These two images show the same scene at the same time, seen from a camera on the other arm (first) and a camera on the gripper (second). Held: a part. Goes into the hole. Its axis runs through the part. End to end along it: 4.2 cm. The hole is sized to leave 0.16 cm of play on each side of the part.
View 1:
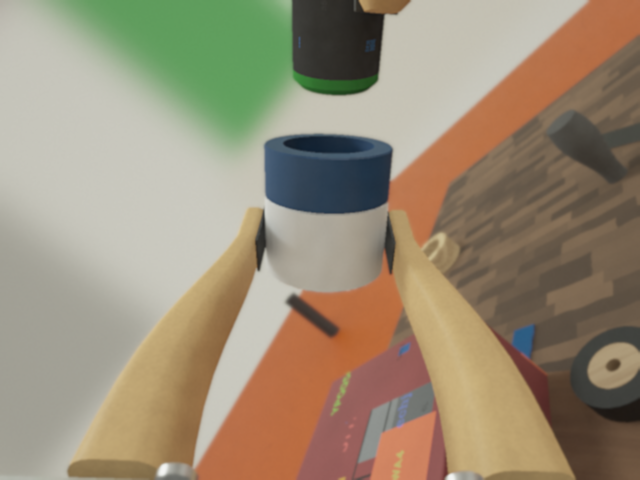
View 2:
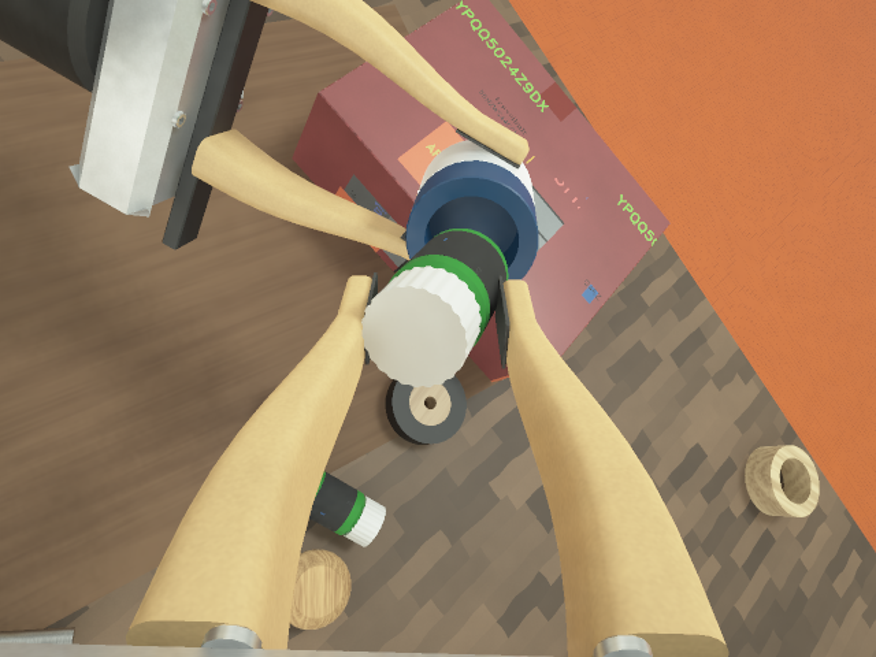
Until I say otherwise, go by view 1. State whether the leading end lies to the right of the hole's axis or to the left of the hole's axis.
Right

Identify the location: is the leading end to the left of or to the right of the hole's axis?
Right

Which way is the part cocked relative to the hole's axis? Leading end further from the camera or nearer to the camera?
Further

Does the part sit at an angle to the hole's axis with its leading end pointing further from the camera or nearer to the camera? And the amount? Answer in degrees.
Further, 13°

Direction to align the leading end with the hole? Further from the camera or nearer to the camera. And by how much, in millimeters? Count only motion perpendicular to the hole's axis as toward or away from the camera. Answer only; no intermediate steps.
0 mm

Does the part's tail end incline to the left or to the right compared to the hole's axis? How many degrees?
0°
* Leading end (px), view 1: [335, 84]
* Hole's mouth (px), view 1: [328, 143]
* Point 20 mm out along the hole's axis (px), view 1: [331, 70]
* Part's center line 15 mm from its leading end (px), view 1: [337, 24]
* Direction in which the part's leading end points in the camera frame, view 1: [-0.02, 0.81, 0.59]
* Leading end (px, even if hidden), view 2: [464, 270]
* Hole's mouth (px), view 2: [471, 241]
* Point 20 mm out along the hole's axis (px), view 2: [468, 273]
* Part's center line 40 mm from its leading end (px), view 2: [415, 335]
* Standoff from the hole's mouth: 16 mm
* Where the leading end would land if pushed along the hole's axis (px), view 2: [467, 244]
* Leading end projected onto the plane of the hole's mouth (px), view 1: [333, 144]

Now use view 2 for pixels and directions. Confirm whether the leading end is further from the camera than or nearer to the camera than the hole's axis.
Further

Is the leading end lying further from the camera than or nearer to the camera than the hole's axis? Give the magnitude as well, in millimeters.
Further, 1 mm
